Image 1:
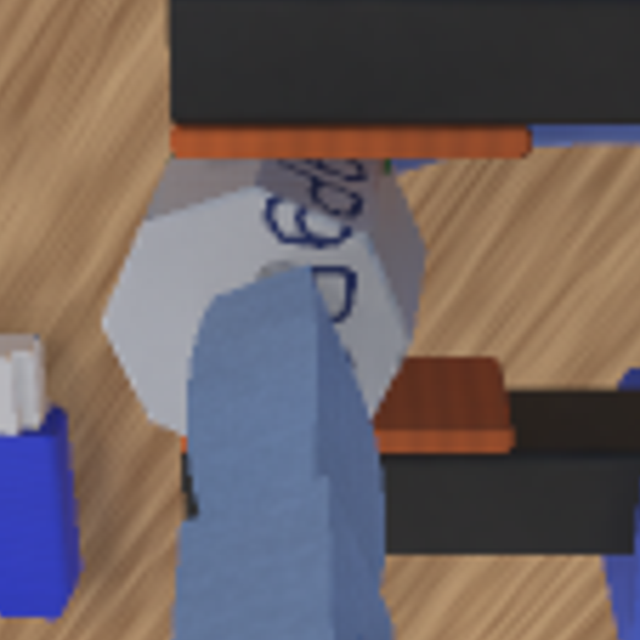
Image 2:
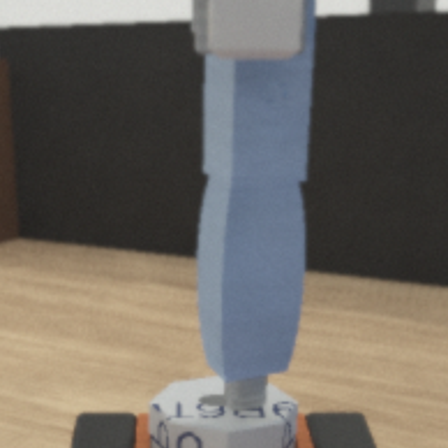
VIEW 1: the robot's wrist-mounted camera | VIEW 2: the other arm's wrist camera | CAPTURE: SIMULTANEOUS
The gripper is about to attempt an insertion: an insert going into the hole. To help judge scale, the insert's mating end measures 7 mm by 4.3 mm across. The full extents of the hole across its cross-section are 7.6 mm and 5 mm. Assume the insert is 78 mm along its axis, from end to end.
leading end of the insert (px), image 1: [287, 300]
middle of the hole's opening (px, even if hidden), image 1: [256, 336]
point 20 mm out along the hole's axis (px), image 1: [217, 472]
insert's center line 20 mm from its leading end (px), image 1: [287, 435]
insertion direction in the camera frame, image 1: [0.12, -0.55, 0.82]
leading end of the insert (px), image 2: [245, 403]
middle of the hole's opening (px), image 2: [222, 400]
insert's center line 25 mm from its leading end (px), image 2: [250, 252]
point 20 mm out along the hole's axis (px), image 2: [224, 278]
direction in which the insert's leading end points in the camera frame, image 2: [0.00, 0.91, 0.42]
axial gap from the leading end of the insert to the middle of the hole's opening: 0.5 mm
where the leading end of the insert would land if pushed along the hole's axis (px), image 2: [245, 406]
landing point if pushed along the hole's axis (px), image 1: [288, 297]
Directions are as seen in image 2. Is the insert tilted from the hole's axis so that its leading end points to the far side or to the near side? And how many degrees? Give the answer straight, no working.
7 degrees to the far side
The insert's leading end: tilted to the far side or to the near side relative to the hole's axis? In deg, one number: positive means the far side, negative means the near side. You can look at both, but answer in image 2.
7
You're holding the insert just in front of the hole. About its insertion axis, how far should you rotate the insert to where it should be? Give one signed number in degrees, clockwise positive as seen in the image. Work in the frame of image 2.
+21°
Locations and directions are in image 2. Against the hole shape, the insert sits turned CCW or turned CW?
CCW
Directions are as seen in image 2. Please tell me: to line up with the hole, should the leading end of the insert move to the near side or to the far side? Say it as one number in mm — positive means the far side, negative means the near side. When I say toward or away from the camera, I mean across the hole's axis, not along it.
2.2
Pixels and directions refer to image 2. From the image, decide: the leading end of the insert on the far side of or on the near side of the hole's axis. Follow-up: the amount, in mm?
2.2 mm to the near side
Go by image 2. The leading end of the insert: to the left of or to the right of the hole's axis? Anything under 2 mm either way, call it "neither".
right
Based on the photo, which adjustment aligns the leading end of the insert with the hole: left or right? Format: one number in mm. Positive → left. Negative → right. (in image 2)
3.7
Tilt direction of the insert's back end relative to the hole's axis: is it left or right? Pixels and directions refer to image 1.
right
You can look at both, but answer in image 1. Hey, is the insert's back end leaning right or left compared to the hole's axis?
right
